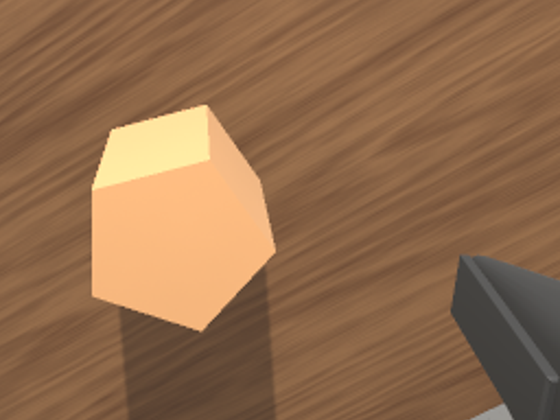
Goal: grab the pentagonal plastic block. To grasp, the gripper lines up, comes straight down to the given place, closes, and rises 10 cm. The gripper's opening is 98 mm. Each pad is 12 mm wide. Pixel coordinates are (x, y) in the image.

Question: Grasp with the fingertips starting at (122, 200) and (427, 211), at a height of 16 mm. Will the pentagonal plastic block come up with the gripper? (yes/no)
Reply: no
